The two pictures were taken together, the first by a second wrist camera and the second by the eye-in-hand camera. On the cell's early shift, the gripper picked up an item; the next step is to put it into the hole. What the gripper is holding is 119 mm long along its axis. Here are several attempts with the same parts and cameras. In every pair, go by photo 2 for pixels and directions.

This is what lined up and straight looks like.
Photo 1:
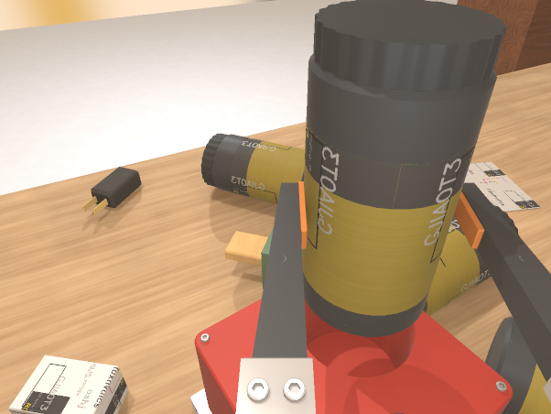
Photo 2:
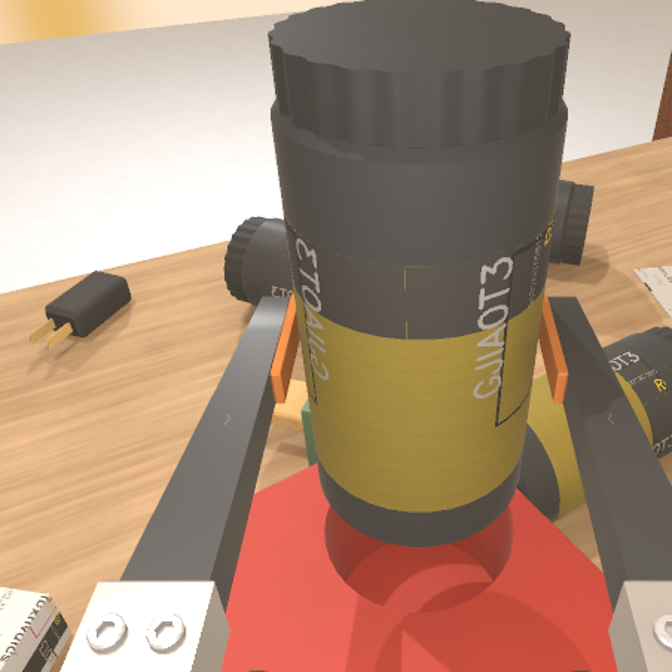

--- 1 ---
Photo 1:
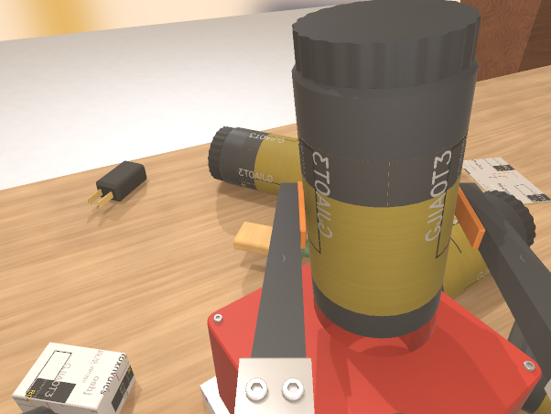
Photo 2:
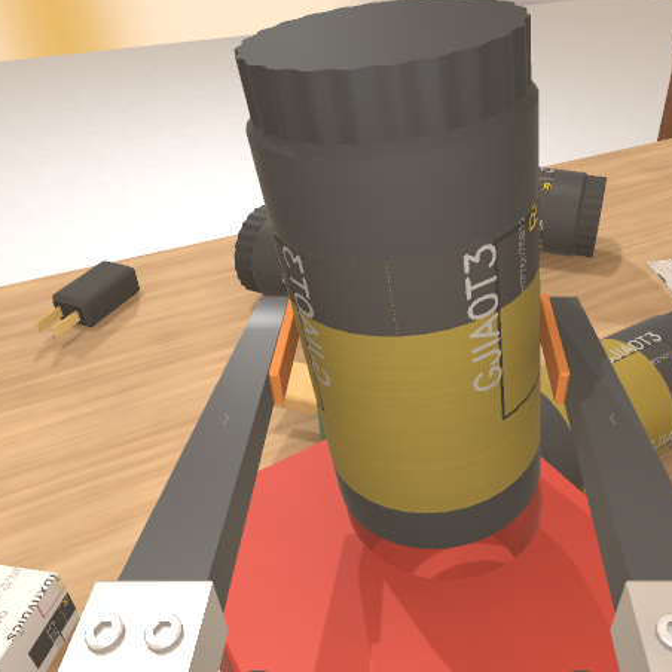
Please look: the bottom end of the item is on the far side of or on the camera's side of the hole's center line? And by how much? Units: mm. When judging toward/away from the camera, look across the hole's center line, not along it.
Camera's side, 3 mm
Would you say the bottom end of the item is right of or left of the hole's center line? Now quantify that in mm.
Left, 2 mm
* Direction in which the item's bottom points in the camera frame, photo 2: [0.11, 0.82, 0.57]
